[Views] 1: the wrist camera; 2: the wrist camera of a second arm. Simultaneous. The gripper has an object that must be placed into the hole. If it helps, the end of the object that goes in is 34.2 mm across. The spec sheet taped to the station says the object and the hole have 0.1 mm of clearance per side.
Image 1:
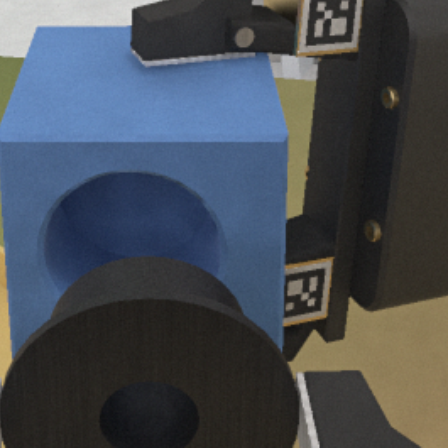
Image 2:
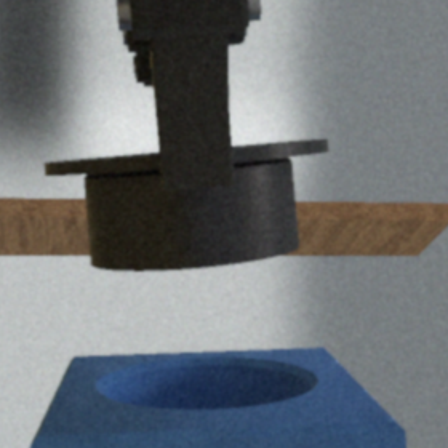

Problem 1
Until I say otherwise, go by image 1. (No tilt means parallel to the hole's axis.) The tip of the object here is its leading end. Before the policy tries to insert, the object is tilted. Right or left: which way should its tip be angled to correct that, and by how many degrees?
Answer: Right, 2 degrees

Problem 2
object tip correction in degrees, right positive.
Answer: 2

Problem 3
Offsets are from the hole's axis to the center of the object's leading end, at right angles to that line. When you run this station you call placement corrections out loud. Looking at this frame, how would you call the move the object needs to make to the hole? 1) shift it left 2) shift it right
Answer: 1

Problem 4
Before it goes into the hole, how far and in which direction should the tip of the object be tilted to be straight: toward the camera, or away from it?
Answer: 3° away from the camera

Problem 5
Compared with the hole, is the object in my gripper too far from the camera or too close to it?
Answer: It's too far from the camera.
